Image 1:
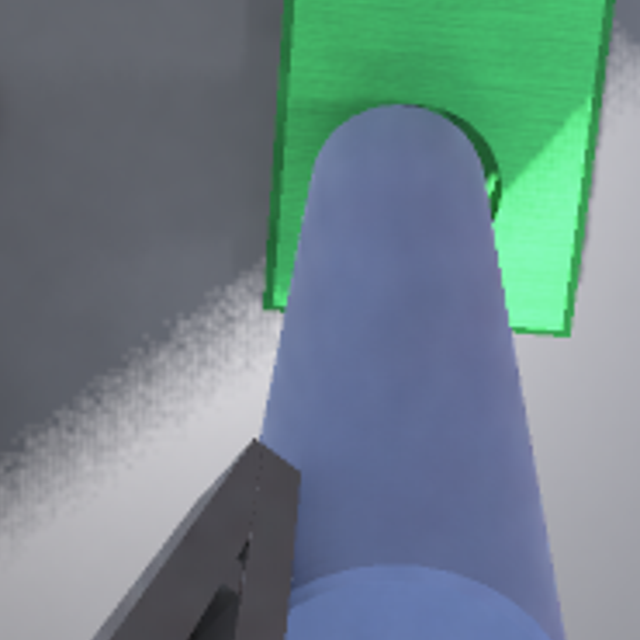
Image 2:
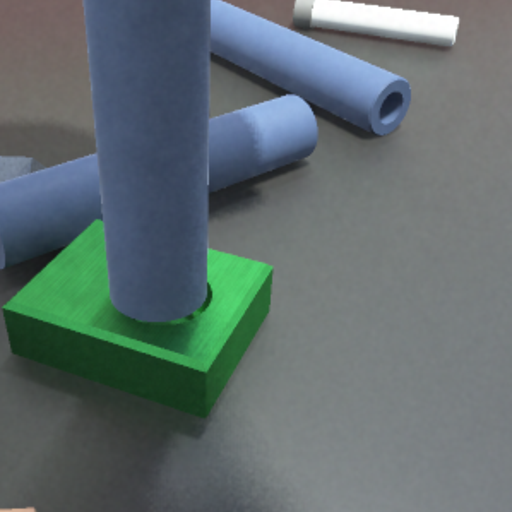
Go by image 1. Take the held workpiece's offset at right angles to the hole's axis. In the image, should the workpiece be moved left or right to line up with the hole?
Right
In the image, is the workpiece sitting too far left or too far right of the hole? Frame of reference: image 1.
Left
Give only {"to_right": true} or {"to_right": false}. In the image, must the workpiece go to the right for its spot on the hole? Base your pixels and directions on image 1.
{"to_right": true}
